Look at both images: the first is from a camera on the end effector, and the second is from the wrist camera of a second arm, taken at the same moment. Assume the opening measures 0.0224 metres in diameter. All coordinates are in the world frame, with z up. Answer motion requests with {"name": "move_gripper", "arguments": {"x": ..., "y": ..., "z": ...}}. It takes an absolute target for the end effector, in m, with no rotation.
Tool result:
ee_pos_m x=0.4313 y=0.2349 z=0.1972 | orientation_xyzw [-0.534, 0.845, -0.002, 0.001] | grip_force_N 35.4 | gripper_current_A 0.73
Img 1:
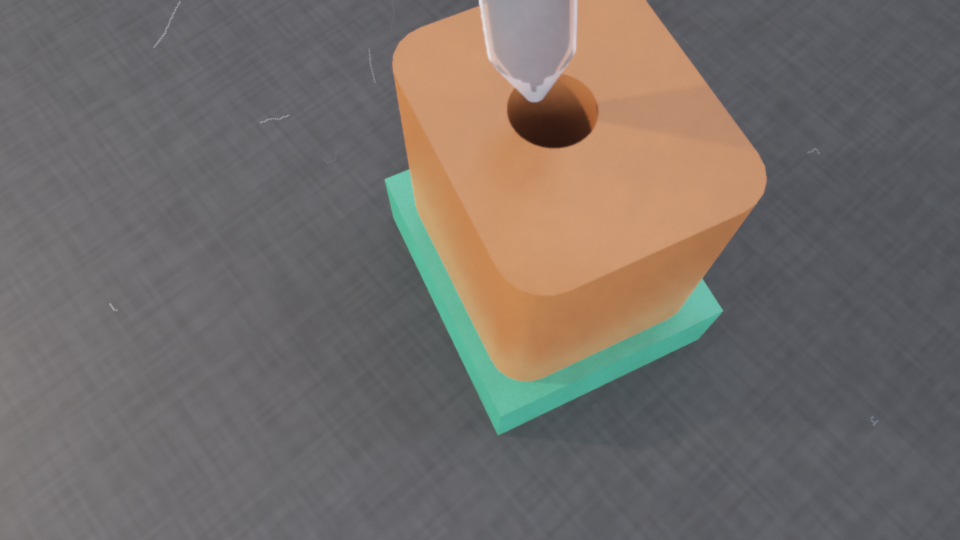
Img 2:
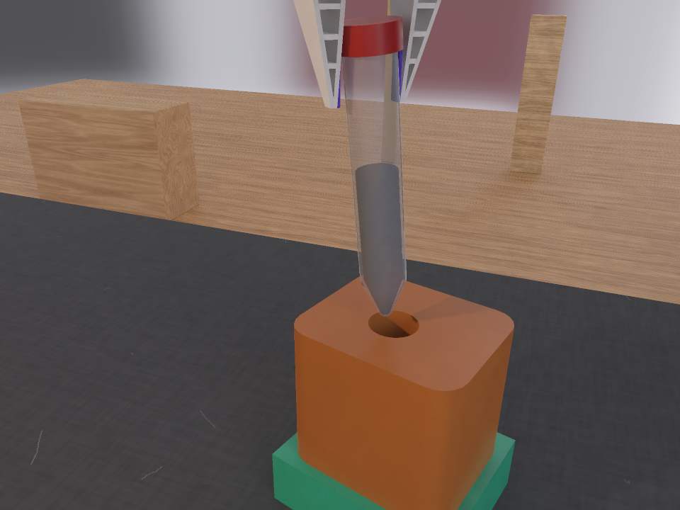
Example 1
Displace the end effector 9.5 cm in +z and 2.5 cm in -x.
{"name": "move_gripper", "arguments": {"x": 0.4063, "y": 0.2349, "z": 0.2922}}
